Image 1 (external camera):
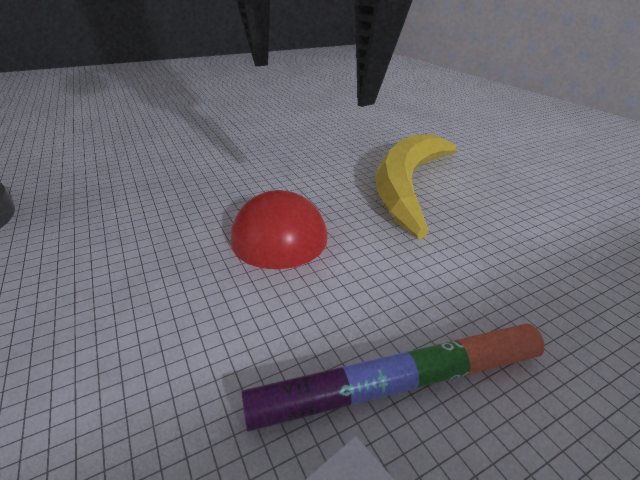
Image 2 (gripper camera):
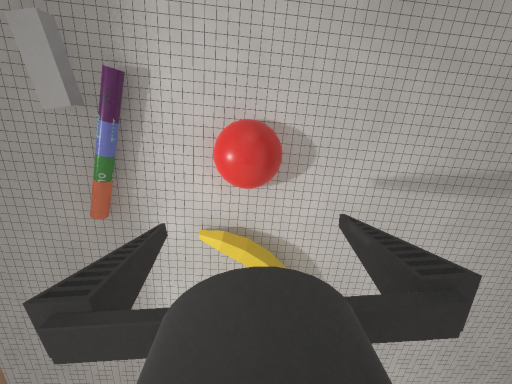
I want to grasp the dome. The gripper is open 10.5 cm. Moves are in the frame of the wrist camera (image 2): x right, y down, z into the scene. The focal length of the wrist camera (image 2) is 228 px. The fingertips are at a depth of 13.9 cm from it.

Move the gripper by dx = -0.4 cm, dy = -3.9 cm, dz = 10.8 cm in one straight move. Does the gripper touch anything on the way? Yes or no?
Yes

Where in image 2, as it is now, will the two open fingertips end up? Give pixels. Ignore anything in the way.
(202, 177) and (299, 172)

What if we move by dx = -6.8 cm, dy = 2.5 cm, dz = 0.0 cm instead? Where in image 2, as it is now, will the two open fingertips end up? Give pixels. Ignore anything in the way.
(53, 271) and (228, 261)

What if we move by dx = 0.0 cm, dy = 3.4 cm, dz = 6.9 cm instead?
(196, 254) and (311, 248)

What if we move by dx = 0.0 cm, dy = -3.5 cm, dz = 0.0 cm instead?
(166, 172) and (339, 163)

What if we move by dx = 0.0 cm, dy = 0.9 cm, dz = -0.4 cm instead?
(163, 245) and (341, 235)

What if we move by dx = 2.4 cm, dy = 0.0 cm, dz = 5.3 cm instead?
(219, 219) and (344, 212)

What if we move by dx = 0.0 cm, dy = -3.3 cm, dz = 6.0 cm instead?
(193, 180) and (314, 174)

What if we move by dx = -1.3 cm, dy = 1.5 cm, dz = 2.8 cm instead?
(163, 243) and (307, 235)

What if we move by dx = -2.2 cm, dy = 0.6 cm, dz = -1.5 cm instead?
(114, 244) and (309, 234)
